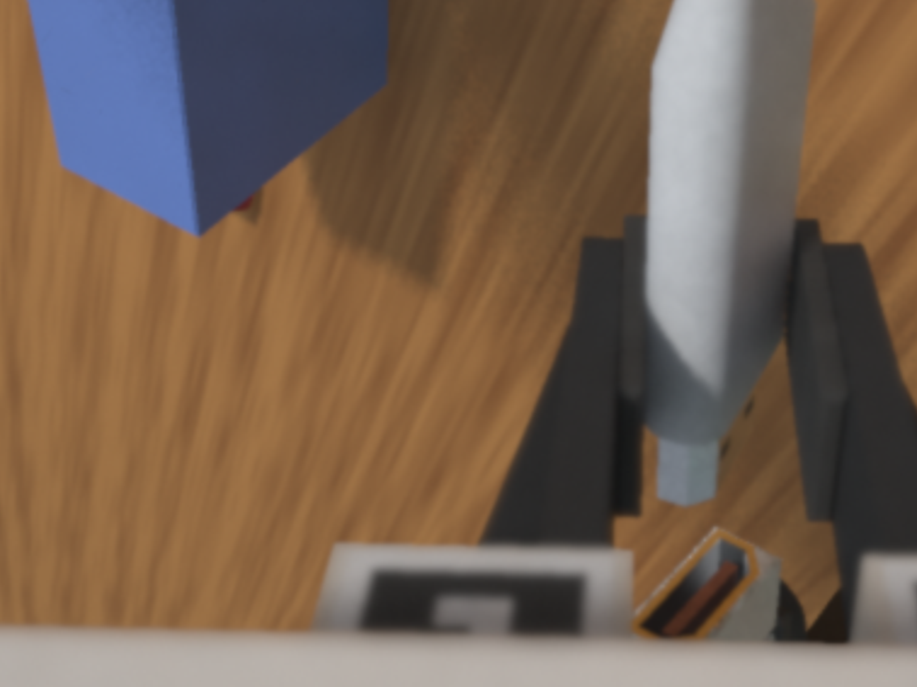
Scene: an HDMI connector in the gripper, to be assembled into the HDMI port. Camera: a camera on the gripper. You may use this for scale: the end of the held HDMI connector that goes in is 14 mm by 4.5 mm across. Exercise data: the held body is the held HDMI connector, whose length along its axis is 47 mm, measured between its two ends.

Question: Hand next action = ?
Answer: Twist the HDMI connector 12 degrees clockwise, as seen from its rear end. Then push it straight in.
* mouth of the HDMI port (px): (701, 591)
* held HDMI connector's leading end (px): (710, 457)
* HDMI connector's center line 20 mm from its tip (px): (722, 271)
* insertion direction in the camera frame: [-0.02, 0.83, 0.55]
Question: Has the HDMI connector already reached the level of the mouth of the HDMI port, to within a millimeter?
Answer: no
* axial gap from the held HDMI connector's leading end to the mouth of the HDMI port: 16.9 mm
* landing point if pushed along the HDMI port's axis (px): (702, 591)
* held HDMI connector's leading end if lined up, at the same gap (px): (709, 458)
